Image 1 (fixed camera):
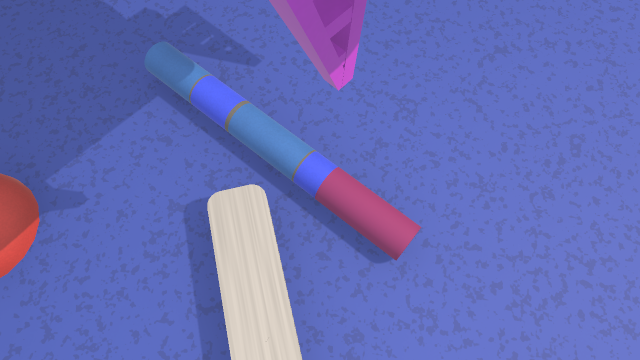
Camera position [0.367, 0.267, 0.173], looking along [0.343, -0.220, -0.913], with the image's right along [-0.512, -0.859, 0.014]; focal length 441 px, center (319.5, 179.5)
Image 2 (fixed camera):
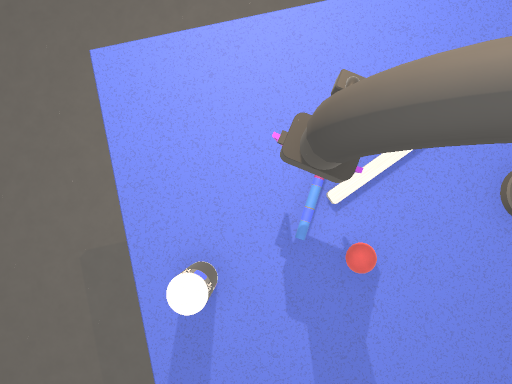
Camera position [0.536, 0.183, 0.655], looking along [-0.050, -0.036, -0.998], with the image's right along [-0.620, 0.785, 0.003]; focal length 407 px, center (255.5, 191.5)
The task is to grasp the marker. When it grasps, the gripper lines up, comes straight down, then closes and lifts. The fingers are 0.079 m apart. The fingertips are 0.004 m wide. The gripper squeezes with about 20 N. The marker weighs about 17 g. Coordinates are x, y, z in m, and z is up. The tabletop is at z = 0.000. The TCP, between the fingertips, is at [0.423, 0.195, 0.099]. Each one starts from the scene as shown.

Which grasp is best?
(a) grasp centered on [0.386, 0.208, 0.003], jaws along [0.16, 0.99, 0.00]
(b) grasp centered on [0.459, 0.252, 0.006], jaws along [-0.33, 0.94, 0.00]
(b)
